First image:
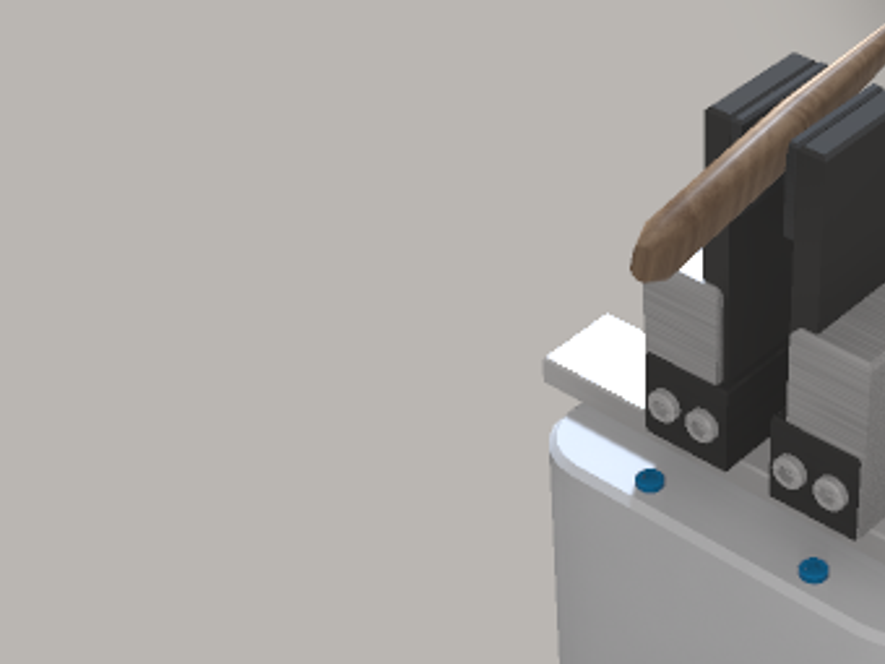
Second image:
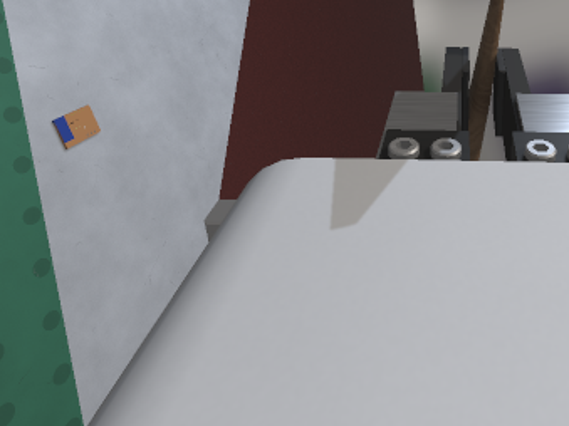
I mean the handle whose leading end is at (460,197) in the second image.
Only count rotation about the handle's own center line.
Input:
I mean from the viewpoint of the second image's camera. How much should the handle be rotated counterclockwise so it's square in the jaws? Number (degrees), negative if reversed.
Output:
-10
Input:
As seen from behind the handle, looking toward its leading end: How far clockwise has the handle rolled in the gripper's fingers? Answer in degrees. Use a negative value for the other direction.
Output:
-10
